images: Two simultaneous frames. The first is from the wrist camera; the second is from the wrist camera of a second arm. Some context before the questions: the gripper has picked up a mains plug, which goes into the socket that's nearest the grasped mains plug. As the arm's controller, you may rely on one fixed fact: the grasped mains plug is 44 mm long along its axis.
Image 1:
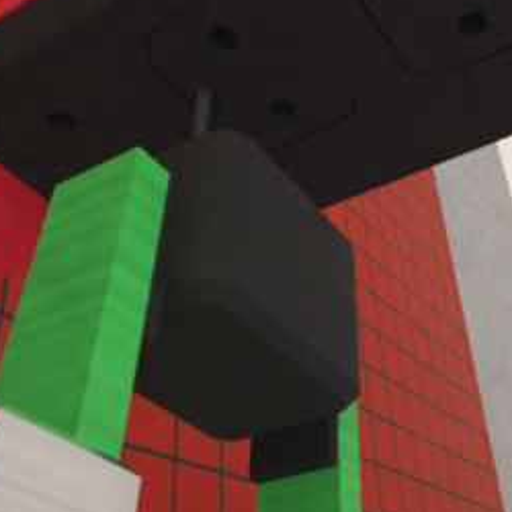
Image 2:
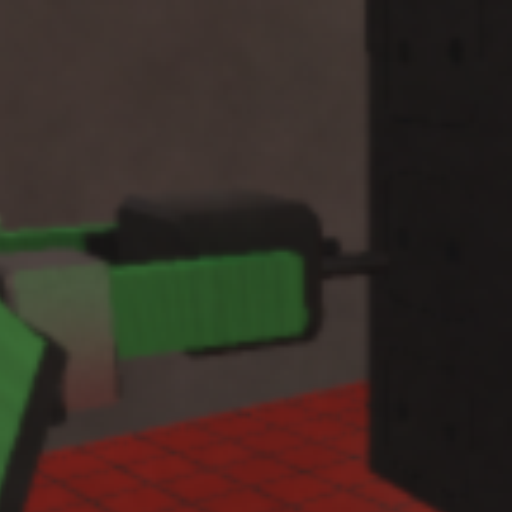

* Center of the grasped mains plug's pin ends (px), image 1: [241, 133]
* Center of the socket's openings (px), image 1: [254, 76]
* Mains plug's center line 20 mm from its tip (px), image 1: [232, 229]
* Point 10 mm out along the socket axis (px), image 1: [249, 113]
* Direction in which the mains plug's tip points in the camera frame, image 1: [0.00, -0.73, 0.68]
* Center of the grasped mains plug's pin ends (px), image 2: [360, 254]
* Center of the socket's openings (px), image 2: [426, 245]
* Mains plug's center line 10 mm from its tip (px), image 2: [316, 258]
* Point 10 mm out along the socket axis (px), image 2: [385, 249]
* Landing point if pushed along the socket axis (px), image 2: [424, 247]
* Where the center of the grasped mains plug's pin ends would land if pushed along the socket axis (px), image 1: [248, 75]

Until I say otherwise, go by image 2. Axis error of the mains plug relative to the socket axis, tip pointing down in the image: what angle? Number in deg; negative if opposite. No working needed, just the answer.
0

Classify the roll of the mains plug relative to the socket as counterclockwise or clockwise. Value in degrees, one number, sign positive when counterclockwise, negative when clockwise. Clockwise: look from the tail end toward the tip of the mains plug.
0

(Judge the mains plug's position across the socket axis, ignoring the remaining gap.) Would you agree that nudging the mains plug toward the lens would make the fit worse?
No
